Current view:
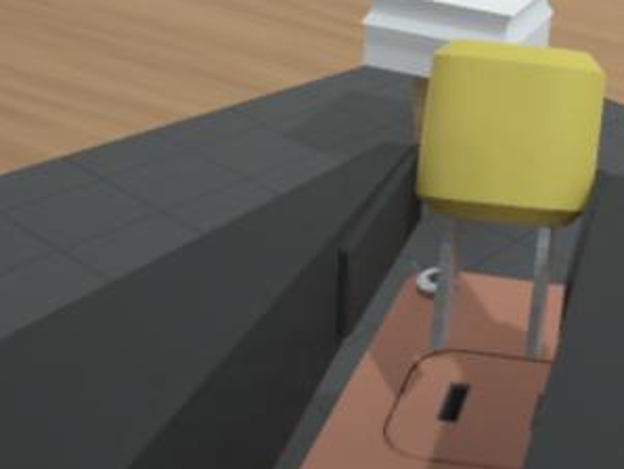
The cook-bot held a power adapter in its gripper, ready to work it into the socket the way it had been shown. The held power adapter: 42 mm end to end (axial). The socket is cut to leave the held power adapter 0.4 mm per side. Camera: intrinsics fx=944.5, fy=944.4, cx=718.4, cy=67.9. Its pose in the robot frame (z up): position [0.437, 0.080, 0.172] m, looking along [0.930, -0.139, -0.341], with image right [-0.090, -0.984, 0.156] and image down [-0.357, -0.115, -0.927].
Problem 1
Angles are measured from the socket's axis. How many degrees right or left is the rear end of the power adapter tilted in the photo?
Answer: 2° right.
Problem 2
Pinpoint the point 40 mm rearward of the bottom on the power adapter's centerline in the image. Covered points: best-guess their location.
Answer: [521, 59]
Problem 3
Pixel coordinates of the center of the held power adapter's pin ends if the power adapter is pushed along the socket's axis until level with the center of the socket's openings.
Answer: [481, 405]
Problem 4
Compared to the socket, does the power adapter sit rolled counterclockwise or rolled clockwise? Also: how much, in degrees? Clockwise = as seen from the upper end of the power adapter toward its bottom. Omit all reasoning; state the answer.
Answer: 0°
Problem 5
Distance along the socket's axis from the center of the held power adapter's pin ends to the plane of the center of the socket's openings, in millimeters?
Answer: 9.4 mm
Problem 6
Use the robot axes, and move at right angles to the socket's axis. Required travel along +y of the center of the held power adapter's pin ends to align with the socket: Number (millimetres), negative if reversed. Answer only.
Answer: -2.5
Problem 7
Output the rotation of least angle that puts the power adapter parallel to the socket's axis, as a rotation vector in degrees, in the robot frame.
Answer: [0, -24, 0]
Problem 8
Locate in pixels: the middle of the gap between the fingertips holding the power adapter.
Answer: [508, 193]
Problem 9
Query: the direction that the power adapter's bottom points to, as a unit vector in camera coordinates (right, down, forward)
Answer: [-0.10, 0.99, -0.07]
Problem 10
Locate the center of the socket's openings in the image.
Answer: [499, 407]
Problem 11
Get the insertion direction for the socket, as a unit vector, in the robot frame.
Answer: [0.00, 0.00, -1.00]
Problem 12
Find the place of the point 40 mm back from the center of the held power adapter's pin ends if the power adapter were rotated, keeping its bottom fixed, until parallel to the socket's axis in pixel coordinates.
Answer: [509, 80]
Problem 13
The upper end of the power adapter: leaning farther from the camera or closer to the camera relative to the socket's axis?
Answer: farther
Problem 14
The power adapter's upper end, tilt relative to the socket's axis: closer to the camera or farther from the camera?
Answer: farther
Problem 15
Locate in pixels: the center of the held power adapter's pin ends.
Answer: [486, 350]
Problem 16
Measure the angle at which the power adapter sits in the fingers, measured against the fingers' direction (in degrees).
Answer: 114°
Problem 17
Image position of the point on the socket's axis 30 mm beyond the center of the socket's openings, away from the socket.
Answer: [517, 221]
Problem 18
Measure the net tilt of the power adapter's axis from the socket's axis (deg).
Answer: 24°
